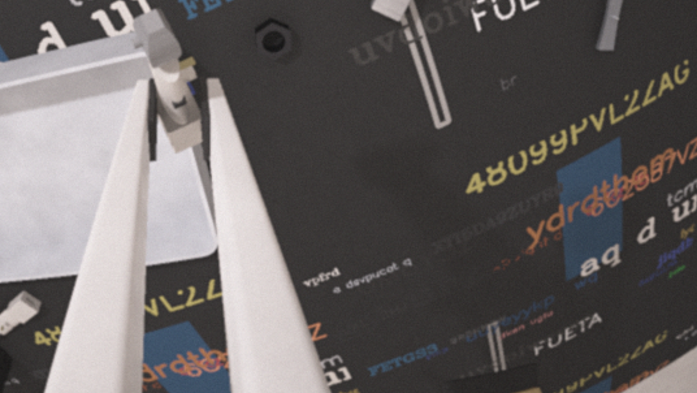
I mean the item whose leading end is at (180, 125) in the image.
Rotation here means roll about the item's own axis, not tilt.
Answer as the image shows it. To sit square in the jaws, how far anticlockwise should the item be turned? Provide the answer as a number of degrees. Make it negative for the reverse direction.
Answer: -23

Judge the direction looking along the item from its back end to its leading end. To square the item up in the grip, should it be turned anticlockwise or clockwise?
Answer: clockwise

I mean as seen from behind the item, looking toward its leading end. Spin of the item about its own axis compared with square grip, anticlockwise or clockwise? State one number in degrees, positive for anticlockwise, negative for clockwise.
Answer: 23

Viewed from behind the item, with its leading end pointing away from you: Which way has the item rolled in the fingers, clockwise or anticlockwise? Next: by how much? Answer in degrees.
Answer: anticlockwise, 23°
